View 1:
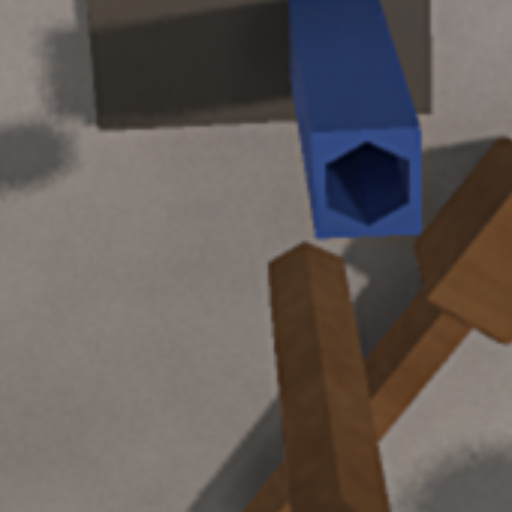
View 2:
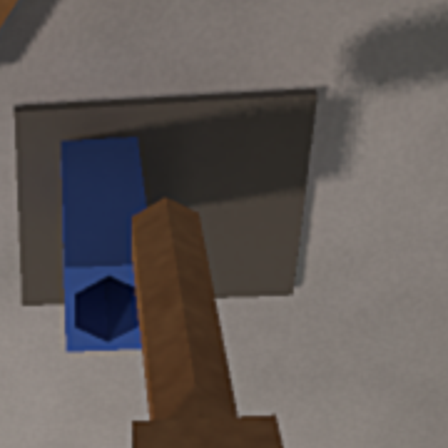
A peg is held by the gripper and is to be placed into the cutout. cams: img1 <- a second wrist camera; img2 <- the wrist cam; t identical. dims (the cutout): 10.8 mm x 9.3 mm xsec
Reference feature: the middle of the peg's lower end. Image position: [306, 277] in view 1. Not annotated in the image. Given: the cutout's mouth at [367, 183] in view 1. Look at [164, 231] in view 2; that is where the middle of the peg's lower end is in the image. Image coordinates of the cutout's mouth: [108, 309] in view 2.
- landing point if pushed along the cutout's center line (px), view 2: [164, 230]

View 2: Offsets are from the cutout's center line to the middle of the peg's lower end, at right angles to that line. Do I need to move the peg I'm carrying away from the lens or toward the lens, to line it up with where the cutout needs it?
I need to move it away from the lens.

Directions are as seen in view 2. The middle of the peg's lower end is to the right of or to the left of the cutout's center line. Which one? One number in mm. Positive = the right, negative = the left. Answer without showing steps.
+8.5

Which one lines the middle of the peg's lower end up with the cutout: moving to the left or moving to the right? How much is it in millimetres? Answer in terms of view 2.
8.5 mm left
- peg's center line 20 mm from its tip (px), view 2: [176, 311]

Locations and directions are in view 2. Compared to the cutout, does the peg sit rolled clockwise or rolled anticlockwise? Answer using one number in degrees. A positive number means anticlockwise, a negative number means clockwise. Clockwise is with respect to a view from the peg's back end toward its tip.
+1
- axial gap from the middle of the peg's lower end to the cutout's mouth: 0.1 mm
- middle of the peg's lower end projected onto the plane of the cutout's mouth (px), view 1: [306, 277]
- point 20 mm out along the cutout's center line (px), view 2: [114, 392]
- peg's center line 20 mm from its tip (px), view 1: [321, 384]
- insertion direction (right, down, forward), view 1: [0.00, -0.34, 0.94]
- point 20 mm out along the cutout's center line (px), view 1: [390, 281]

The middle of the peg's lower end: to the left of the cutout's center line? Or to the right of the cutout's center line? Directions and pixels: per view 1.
left

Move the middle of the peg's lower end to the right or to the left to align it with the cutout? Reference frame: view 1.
right
